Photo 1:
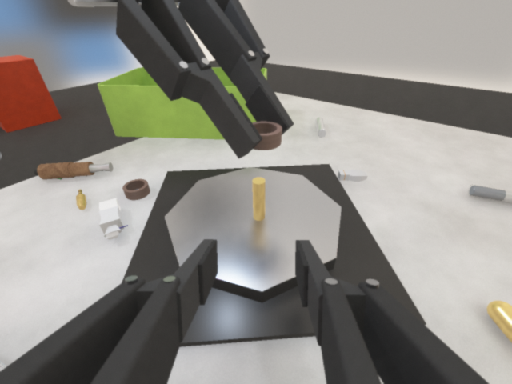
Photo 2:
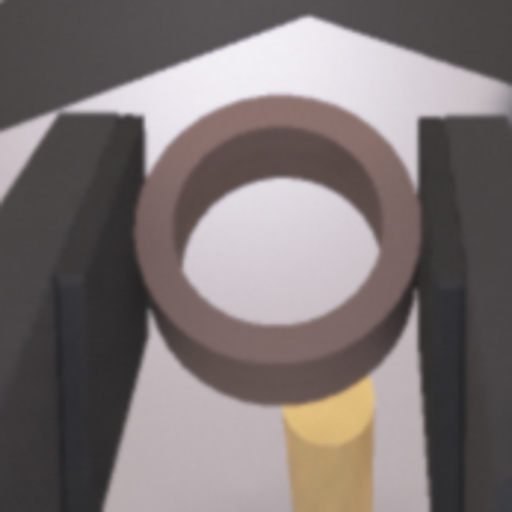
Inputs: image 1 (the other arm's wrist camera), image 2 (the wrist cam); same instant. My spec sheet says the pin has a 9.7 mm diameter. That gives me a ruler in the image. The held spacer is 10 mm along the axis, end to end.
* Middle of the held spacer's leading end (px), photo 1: (263, 142)
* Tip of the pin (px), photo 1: (258, 180)
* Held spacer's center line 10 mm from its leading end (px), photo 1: (263, 128)
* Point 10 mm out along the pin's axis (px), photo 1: (258, 169)
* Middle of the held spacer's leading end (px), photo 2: (281, 271)
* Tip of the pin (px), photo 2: (327, 397)
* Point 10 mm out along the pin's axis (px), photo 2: (326, 362)
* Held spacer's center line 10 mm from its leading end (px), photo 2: (277, 223)
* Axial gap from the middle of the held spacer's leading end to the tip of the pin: 30 mm
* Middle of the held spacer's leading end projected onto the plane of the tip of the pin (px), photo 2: (292, 387)
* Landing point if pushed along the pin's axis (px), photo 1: (263, 179)
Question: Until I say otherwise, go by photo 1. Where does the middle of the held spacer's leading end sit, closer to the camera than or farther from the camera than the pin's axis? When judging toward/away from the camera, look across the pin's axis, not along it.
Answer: Farther
